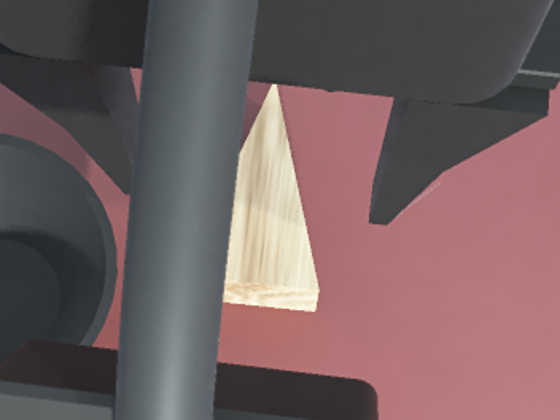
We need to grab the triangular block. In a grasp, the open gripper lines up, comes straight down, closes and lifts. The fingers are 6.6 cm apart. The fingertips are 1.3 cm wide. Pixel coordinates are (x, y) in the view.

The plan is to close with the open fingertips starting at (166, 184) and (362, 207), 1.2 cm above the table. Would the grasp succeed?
Yes.
